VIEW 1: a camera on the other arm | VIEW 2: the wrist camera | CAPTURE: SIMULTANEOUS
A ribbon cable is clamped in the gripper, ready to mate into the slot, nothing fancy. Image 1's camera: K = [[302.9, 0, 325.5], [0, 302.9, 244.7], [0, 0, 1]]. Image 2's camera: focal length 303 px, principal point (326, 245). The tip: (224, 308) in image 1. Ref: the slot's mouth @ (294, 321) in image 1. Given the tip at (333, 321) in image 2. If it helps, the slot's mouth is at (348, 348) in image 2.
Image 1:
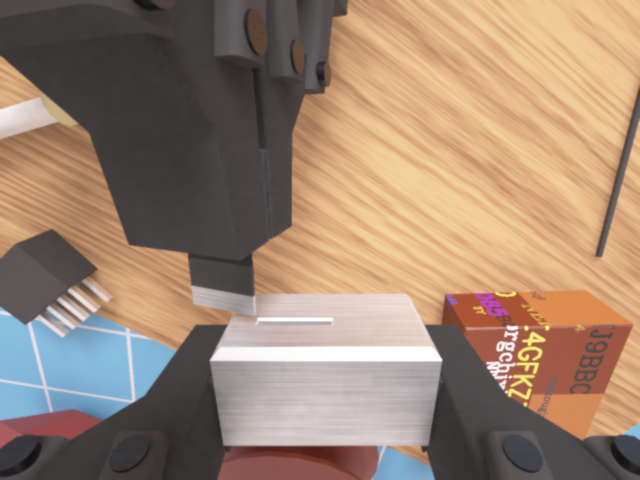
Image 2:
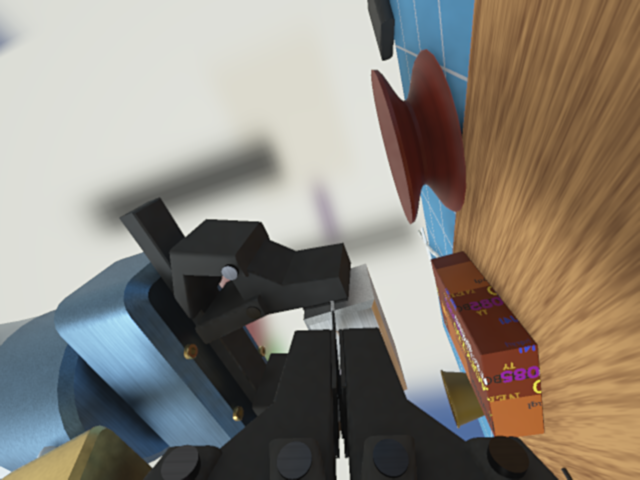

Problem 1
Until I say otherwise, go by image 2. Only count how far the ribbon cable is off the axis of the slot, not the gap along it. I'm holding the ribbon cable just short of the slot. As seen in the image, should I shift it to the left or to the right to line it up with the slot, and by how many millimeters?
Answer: To the right, 4 mm
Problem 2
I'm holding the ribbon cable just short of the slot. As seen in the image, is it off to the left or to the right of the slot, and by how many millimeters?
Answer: To the left, 4 mm
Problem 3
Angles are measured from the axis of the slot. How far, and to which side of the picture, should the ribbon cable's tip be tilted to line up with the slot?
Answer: 2° to the right
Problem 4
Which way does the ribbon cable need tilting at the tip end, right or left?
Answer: Right
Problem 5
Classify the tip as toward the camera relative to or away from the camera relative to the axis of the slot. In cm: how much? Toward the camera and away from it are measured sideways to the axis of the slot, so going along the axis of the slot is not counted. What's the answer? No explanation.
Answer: 1.3 cm toward
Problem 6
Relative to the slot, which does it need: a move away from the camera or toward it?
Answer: away
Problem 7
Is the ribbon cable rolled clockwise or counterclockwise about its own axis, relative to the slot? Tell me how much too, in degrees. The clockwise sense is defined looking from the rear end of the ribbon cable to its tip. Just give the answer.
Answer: 18 degrees clockwise
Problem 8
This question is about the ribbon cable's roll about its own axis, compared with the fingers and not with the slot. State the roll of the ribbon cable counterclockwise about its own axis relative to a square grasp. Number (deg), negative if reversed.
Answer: 0
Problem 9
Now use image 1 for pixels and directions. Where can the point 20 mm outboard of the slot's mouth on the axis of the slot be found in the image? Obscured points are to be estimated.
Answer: (290, 224)
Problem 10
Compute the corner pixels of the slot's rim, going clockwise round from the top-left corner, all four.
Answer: (258, 319), (331, 319), (331, 323), (257, 323)
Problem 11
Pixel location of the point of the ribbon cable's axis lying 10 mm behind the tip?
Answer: (219, 260)
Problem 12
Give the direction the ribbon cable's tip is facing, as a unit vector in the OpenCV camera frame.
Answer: [-0.02, 0.95, 0.31]
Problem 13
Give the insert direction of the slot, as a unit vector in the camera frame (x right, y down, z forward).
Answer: [0.00, 0.94, 0.34]
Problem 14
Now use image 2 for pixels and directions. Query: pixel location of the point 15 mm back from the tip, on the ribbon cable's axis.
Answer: (337, 364)
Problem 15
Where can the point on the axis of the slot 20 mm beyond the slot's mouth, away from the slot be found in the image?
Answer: (353, 408)
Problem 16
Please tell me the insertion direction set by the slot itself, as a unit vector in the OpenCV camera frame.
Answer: [0.00, -0.44, 0.90]
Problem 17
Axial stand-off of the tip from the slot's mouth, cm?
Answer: 0.3 cm
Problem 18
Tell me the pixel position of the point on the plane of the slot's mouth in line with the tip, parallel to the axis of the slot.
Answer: (332, 314)
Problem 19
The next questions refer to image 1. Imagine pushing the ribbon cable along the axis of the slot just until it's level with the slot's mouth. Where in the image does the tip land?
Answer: (225, 321)
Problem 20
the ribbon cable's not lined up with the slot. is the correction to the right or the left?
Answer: to the right
